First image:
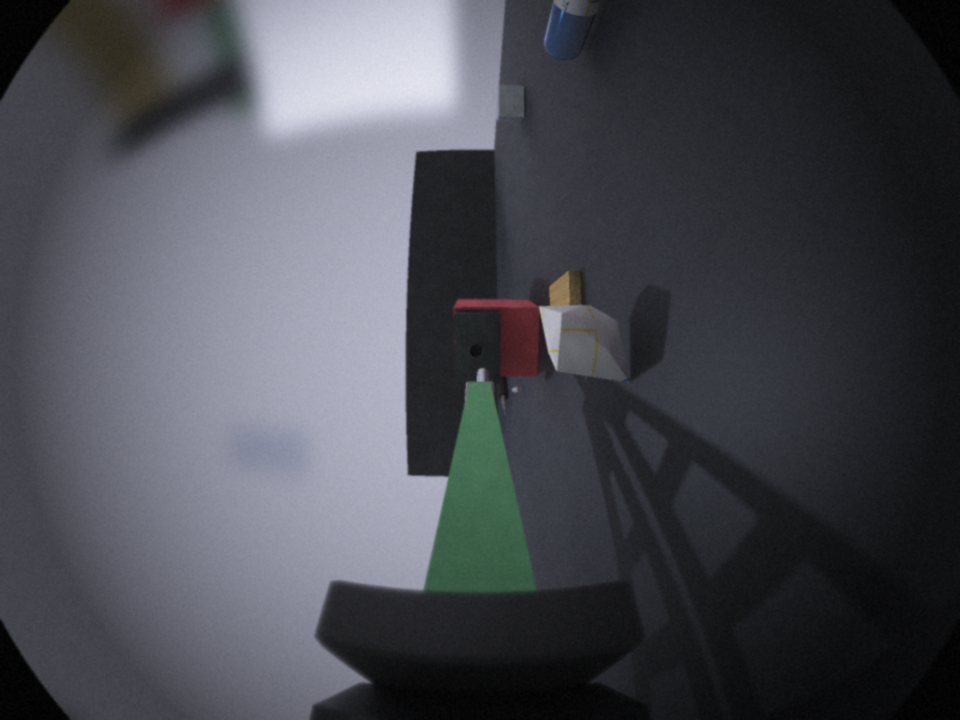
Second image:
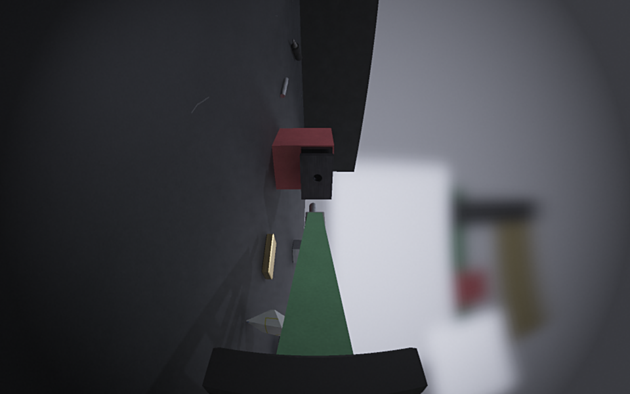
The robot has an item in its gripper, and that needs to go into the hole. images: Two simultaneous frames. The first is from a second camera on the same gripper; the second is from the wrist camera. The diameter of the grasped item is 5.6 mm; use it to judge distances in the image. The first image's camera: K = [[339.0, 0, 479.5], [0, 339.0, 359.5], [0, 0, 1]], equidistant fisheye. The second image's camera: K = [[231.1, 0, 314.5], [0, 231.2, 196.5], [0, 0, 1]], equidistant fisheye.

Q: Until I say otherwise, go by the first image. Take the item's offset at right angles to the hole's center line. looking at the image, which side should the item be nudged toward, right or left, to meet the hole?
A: left

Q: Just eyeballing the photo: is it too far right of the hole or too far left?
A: It's too far right.

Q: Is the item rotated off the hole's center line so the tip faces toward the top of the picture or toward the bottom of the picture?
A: up

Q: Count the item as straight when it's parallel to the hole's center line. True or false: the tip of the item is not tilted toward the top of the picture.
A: False
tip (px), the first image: (482, 373)
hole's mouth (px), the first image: (476, 351)
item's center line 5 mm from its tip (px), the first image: (482, 378)
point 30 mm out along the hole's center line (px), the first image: (476, 365)
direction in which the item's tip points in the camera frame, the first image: [0.00, -0.43, 0.90]
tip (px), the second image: (313, 206)
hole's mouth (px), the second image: (317, 178)
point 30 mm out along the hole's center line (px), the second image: (317, 198)
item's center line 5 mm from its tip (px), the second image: (312, 209)
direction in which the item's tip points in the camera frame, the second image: [0.00, -0.43, 0.90]
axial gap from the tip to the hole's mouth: 41.2 mm
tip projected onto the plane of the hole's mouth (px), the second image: (313, 177)
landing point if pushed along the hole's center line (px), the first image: (481, 352)

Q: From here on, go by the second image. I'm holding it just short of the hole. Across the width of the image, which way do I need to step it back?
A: To the right.

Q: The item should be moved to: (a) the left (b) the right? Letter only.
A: b

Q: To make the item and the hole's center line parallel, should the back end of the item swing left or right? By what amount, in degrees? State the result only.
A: left, 0.4 degrees
